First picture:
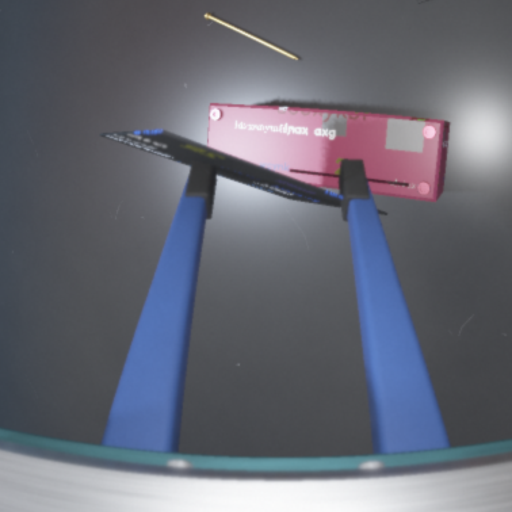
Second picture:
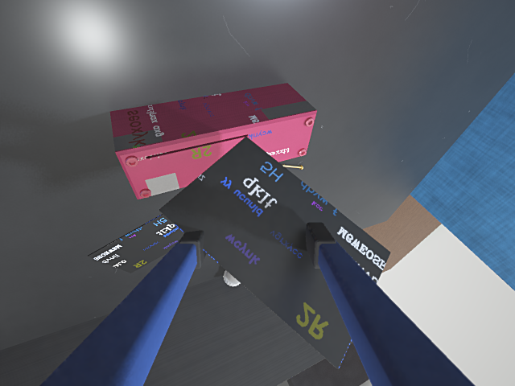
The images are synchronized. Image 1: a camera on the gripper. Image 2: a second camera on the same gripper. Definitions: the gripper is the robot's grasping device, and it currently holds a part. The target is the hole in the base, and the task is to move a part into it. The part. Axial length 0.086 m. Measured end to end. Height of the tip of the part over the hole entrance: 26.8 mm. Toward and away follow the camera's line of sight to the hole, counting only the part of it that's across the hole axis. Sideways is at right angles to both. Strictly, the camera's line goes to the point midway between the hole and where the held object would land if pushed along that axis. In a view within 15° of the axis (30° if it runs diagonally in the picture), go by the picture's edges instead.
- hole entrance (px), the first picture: (347, 177)
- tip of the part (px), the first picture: (334, 205)
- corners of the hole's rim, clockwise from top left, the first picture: (291, 169), (406, 183), (406, 186), (291, 172)
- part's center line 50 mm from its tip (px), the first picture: (226, 168)
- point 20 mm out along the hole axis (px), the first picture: (333, 181)
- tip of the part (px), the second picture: (207, 168)
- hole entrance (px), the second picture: (200, 146)
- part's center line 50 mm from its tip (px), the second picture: (297, 244)
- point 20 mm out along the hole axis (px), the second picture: (211, 170)
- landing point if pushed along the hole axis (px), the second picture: (191, 134)
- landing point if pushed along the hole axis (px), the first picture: (352, 196)
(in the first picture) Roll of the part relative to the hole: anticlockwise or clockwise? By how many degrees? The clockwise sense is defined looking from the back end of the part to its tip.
0.0 deg
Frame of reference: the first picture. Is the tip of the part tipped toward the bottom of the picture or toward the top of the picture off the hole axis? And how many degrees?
down, 29.4 deg
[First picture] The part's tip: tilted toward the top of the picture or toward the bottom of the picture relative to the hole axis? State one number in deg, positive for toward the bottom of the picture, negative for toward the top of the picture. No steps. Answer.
29.4
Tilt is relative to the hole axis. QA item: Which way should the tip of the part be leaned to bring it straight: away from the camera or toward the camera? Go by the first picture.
The tip should be leaned 19.6° away from the camera.
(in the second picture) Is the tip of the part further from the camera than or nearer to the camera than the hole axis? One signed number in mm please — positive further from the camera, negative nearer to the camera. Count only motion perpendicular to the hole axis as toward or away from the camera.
-8.7
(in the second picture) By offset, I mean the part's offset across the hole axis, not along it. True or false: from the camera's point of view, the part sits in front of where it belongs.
True
